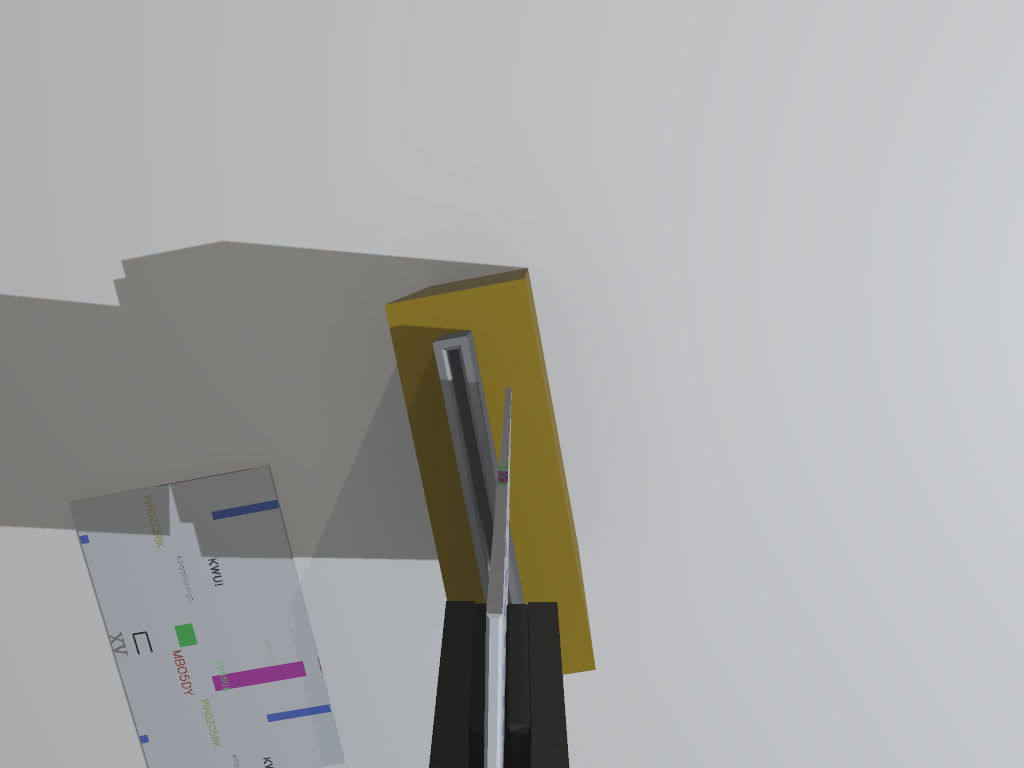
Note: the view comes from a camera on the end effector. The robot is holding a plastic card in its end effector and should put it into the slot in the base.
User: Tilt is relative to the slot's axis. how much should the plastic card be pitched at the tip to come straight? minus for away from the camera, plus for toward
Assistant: +2°
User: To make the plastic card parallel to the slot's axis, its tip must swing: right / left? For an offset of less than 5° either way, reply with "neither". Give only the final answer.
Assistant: neither
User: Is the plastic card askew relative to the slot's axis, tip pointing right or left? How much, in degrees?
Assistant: 1° left
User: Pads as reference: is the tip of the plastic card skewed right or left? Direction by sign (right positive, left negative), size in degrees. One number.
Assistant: 1
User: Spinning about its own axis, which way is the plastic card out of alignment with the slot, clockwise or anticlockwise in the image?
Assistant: It's out clockwise.
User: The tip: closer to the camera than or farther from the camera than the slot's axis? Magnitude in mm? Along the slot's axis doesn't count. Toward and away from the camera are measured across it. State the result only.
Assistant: 5.2 mm farther
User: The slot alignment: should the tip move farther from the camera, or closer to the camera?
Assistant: Closer
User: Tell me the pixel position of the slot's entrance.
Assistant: (484, 511)
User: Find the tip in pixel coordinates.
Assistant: (506, 549)
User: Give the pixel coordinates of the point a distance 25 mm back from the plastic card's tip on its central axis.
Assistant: (503, 613)
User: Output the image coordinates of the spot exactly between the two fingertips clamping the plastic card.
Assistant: (500, 677)
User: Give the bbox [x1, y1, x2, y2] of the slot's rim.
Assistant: [446, 351, 519, 661]
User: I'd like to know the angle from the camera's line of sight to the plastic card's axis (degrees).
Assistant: 20
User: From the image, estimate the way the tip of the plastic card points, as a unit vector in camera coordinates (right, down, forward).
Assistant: [0.01, -0.14, 0.99]
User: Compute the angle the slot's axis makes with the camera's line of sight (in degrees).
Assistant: 19
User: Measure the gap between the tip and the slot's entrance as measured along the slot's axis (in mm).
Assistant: 2.1
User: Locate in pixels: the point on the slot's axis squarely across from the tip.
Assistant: (483, 515)
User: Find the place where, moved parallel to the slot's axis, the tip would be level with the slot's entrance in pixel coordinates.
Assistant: (506, 544)
